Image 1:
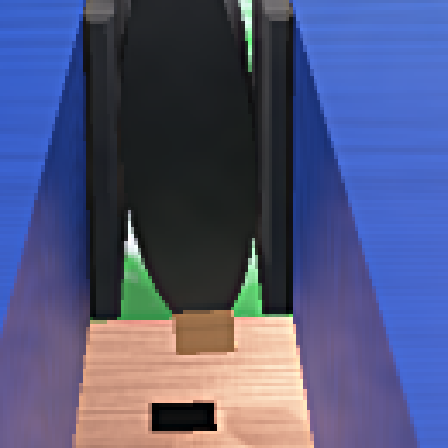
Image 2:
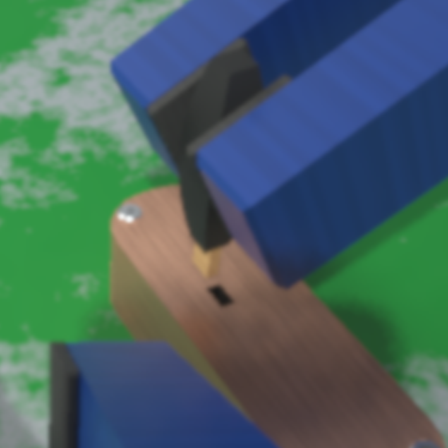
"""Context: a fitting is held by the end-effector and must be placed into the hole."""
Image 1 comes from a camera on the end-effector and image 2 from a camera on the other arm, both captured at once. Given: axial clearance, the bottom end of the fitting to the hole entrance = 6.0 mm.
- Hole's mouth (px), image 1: [183, 417]
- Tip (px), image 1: [206, 343]
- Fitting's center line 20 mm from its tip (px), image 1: [192, 165]
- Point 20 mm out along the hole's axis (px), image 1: [180, 254]
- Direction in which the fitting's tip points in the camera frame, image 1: [0.01, 0.79, 0.61]
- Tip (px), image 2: [205, 268]
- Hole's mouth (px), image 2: [220, 295]
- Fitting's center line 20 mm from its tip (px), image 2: [218, 177]
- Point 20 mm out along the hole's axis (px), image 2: [235, 205]
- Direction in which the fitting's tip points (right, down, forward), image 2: [0.06, 0.62, 0.78]
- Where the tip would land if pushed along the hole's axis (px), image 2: [201, 293]
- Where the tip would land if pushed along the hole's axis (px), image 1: [206, 388]

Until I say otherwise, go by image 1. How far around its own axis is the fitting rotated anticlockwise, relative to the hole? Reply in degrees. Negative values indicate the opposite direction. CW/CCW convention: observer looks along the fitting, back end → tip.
0

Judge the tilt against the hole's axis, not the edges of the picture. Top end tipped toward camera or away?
away

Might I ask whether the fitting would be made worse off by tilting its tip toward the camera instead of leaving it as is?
Yes

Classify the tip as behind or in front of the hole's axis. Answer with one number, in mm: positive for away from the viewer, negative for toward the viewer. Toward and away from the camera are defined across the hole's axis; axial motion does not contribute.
+2.7

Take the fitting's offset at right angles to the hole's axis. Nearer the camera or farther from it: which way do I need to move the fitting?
Nearer the camera.
